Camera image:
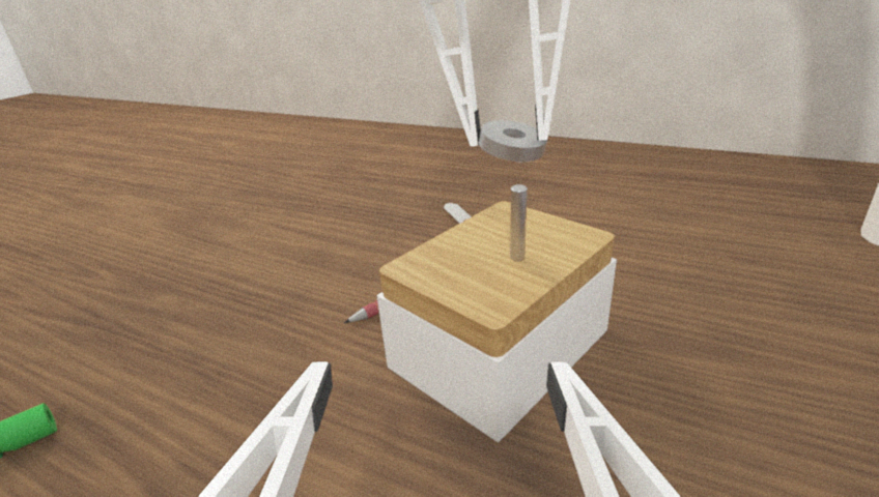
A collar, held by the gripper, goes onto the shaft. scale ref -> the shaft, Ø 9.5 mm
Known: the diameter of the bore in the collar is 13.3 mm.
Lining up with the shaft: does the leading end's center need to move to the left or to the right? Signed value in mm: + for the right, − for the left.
4.8

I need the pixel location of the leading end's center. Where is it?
[511, 147]

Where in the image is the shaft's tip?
[519, 187]

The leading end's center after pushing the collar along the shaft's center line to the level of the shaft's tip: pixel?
[510, 188]

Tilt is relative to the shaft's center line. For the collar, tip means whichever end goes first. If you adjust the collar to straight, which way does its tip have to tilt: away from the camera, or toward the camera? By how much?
Toward the camera, 5 degrees

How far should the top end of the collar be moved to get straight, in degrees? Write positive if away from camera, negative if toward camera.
+5°

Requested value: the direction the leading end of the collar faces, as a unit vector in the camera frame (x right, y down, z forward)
[-0.11, 0.81, 0.58]

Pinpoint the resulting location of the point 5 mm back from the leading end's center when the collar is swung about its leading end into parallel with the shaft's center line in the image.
[511, 138]

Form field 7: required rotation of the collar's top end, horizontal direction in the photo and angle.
Left, 11°

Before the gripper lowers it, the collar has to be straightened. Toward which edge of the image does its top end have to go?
Left

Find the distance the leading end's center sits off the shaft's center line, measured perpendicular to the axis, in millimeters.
5.3 mm
